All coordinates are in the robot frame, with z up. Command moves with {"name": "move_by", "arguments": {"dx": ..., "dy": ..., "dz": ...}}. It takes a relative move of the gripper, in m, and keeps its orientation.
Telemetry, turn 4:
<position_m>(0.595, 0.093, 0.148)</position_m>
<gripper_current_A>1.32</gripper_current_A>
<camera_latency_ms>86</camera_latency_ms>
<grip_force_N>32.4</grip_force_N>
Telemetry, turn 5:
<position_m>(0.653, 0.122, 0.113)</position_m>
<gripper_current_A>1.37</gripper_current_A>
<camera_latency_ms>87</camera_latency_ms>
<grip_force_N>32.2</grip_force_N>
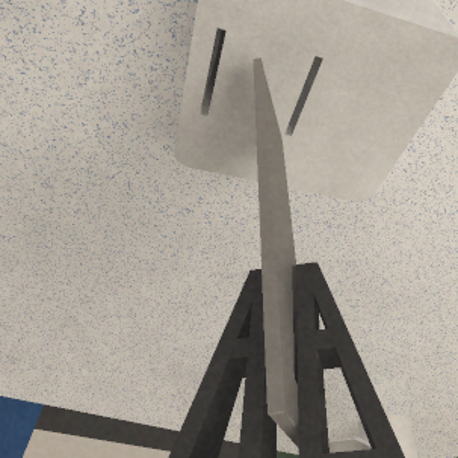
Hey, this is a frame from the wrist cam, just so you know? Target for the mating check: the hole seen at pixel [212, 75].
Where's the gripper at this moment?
(0.653, 0.122, 0.113)

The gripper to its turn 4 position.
{"name": "move_by", "arguments": {"dx": -0.058, "dy": -0.029, "dz": 0.035}}

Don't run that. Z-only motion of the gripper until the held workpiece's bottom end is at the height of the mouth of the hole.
{"name": "move_by", "arguments": {"dx": 0.000, "dy": 0.000, "dz": -0.006}}

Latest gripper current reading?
1.37 A
